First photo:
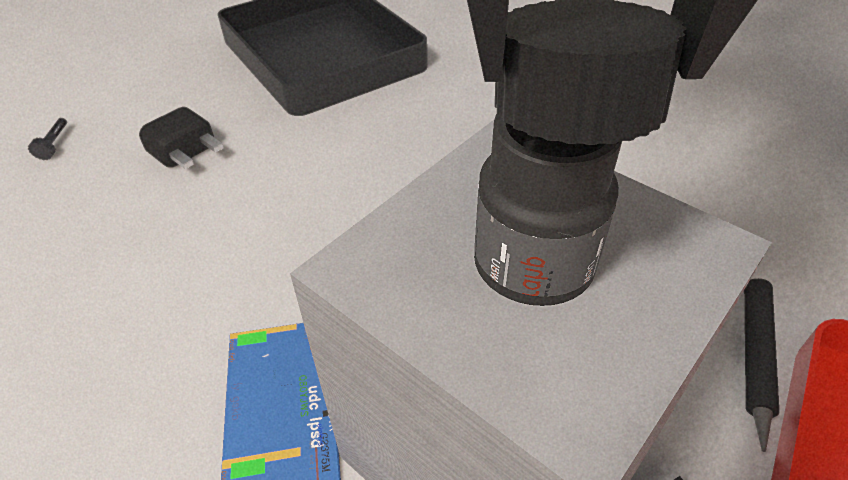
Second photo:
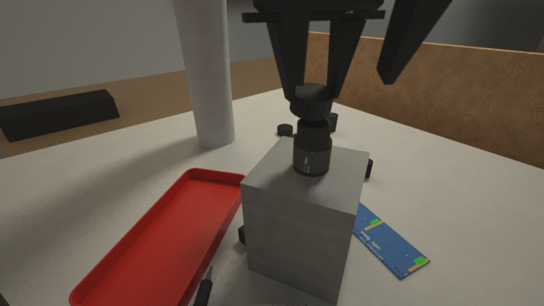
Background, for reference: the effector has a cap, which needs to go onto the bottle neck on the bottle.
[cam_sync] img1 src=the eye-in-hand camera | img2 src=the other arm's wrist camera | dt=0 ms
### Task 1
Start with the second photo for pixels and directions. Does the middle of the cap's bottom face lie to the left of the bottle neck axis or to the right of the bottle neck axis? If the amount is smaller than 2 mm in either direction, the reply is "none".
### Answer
Left
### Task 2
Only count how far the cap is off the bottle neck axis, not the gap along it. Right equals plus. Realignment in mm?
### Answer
4.5 mm
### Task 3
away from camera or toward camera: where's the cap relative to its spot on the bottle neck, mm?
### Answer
away from camera, 4.7 mm
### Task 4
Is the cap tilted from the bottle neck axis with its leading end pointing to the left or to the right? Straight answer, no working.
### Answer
Left
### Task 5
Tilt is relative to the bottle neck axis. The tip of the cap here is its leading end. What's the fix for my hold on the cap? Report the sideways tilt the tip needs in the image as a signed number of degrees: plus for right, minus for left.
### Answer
5°
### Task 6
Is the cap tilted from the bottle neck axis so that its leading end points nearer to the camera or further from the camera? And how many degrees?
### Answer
Further, 8 degrees
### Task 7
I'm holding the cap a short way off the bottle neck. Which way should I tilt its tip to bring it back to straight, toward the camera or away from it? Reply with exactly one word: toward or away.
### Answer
toward
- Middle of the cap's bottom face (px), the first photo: [578, 105]
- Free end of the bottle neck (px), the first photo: [558, 124]
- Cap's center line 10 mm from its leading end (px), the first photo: [584, 58]
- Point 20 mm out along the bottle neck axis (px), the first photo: [572, 41]
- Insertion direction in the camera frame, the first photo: [0.02, 0.69, 0.72]
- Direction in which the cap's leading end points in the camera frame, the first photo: [0.04, 0.80, 0.60]
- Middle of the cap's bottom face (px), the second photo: [309, 109]
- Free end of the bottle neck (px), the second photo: [314, 122]
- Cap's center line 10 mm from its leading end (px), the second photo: [311, 99]
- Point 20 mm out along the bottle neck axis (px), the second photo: [316, 99]
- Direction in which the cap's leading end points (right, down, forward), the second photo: [-0.06, 0.77, 0.64]
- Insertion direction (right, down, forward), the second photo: [0.01, 0.86, 0.51]
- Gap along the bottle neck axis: 8.9 mm
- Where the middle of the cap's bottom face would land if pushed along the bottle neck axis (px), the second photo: [309, 119]
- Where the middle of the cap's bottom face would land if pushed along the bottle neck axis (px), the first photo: [571, 140]
